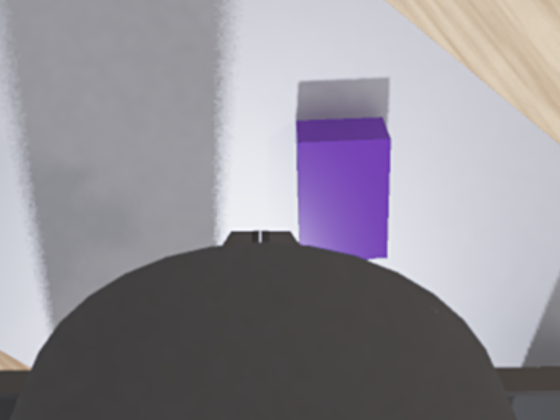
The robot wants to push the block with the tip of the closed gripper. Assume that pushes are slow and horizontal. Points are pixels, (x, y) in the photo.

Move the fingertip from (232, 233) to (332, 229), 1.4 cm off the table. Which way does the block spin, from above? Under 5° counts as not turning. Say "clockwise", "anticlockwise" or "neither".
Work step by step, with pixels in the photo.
In the photo, it goes mostly right.
The center of mass is at (341, 189). Projected to the push's height, it's at (342, 195).
The push's line passes below the center of mass.
Pushing right, below the center of mass, turns it counterclockwise.
Answer: anticlockwise
